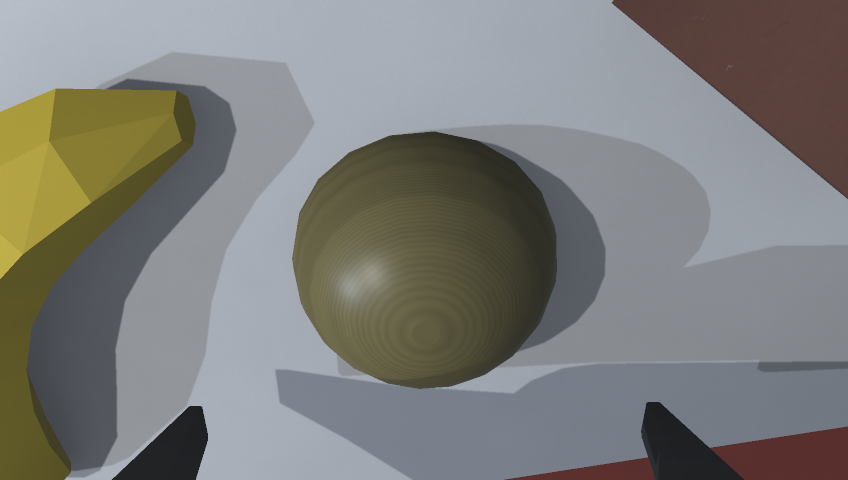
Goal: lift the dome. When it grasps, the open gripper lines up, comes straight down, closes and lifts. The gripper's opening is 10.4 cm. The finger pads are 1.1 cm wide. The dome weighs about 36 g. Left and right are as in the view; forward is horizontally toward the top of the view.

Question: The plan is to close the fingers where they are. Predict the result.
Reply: The fingers miss it, and close on air.
